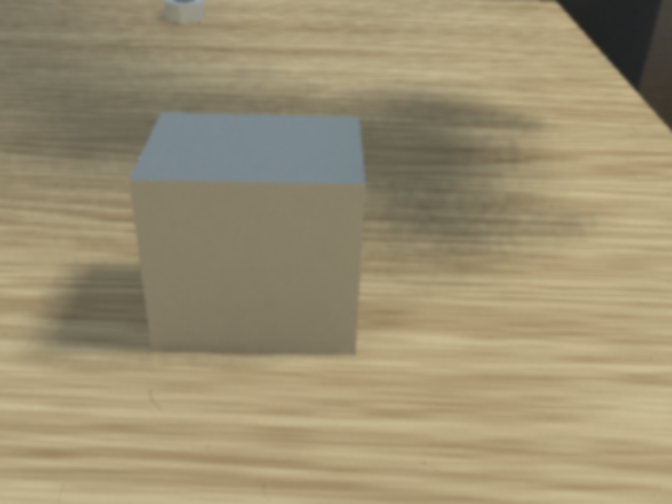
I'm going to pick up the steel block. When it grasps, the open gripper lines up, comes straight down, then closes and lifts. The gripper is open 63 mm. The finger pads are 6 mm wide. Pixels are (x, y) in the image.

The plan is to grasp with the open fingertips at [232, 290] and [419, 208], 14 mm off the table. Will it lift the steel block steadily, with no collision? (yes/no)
no
